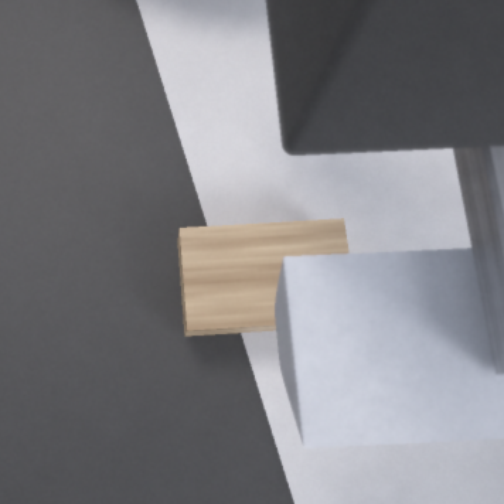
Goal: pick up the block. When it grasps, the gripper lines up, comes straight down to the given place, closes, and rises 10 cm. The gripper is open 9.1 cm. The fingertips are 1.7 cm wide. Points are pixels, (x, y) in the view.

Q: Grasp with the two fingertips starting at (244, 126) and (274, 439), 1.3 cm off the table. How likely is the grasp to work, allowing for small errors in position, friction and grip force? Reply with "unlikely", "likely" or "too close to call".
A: too close to call
